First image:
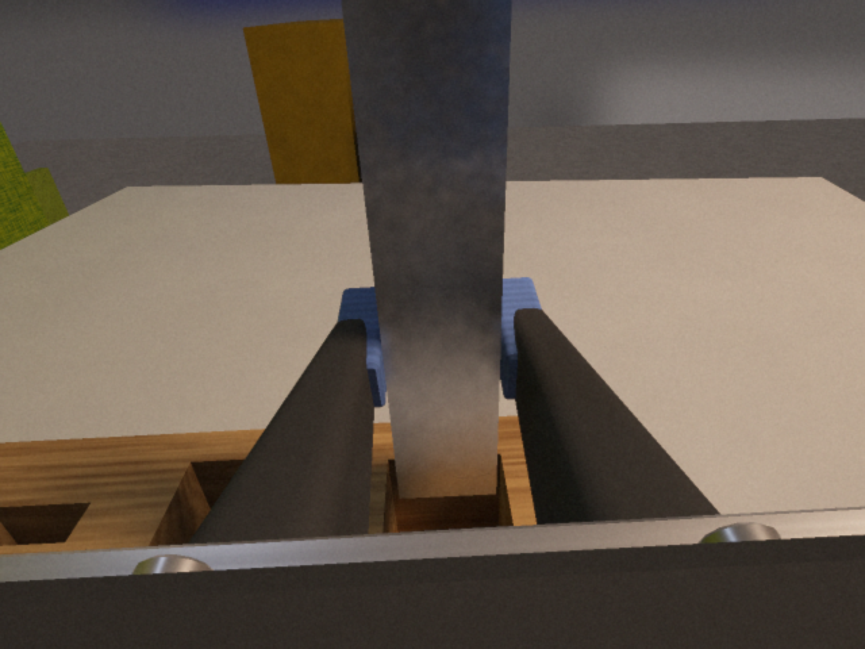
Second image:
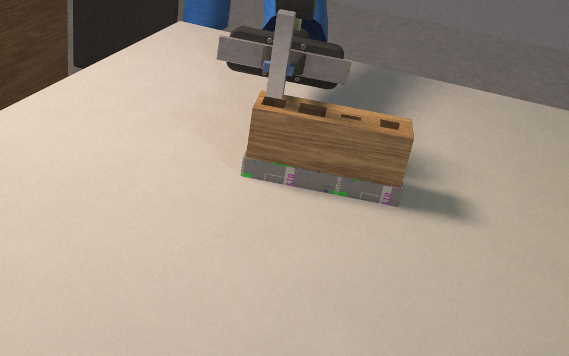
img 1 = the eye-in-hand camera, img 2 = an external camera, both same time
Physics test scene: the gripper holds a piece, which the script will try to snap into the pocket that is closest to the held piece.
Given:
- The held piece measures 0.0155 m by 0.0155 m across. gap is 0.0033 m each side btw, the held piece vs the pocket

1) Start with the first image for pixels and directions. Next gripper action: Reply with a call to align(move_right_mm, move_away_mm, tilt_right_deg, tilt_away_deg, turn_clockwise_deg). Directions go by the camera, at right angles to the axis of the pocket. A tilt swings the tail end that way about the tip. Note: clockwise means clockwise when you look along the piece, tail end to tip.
align(-0.2, -2.2, 0, 0, 0)
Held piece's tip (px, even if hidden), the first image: (445, 462)
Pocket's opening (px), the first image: (446, 502)
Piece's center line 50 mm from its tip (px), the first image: (433, 174)
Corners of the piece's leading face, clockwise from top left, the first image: (405, 435), (482, 431), (491, 493), (403, 497)
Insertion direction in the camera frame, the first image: [0.05, 0.85, 0.53]
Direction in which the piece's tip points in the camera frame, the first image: [0.04, 0.85, 0.53]
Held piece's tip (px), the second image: (274, 95)
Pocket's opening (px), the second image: (274, 102)
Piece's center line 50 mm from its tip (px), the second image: (282, 44)
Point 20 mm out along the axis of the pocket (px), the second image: (277, 83)
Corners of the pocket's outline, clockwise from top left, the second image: (264, 96), (286, 100), (283, 108), (261, 104)
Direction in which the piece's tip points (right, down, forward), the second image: [-0.14, 0.87, 0.47]
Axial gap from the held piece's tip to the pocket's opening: 7.9 mm
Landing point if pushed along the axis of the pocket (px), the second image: (273, 103)
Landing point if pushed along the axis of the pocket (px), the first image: (447, 492)

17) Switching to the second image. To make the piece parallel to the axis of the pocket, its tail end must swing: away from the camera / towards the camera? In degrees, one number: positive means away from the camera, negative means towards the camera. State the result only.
0

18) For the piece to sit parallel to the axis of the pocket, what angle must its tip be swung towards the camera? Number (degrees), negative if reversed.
0
